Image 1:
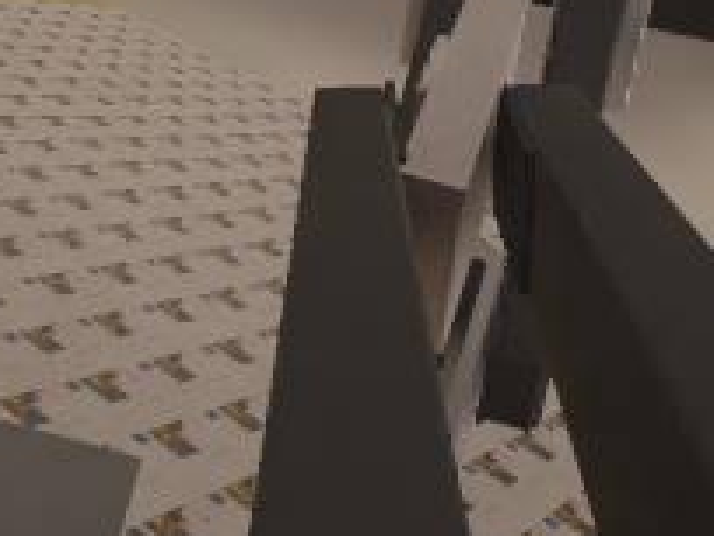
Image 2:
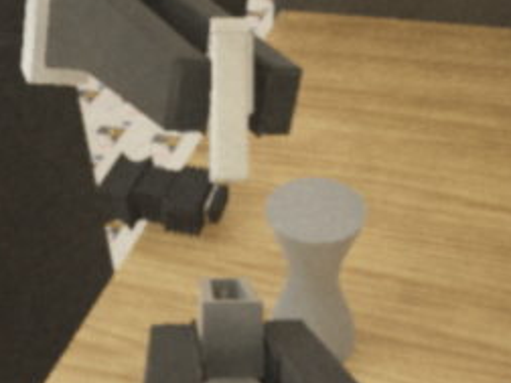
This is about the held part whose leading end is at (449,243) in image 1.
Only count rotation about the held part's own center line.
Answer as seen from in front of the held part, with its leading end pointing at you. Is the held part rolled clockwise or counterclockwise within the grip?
Counterclockwise
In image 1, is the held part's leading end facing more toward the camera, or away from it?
Away
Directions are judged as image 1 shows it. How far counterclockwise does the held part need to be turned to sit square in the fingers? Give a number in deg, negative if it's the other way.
+21
